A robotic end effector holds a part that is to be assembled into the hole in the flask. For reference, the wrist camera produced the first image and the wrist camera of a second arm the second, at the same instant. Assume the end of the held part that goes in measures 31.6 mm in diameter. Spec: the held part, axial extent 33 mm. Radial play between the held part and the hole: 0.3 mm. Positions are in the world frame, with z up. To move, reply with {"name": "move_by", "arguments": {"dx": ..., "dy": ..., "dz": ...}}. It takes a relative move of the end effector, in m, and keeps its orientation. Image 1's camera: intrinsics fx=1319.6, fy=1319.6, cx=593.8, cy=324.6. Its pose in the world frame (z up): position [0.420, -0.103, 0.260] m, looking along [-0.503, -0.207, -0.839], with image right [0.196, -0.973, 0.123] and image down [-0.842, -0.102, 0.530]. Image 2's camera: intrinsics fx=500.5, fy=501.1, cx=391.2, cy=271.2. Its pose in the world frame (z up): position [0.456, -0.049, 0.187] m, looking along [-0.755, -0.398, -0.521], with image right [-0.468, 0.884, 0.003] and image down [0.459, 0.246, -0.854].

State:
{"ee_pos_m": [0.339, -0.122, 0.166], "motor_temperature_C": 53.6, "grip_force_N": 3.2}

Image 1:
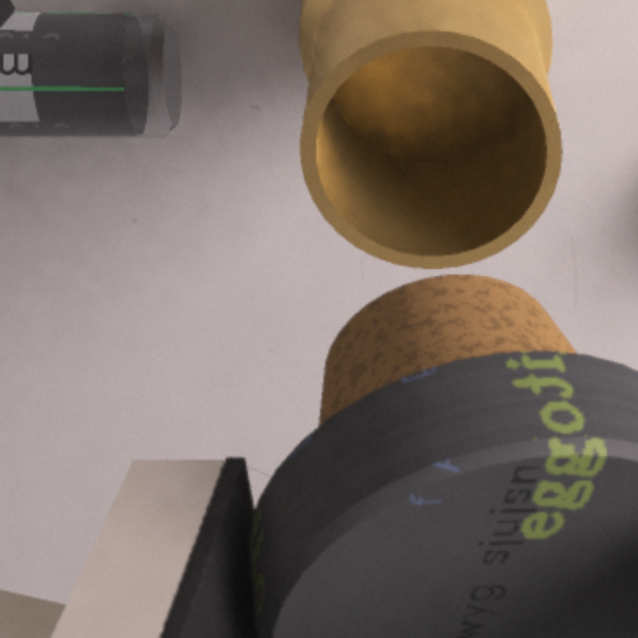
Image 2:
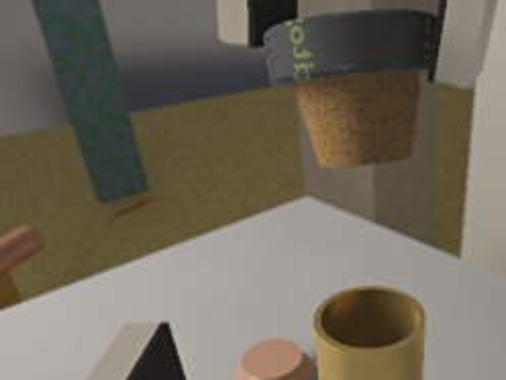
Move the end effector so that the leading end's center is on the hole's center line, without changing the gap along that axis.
{"name": "move_by", "arguments": {"dx": 0.000, "dy": 0.000, "dz": 0.000}}
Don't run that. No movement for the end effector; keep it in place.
{"name": "move_by", "arguments": {"dx": 0.000, "dy": 0.000, "dz": 0.000}}
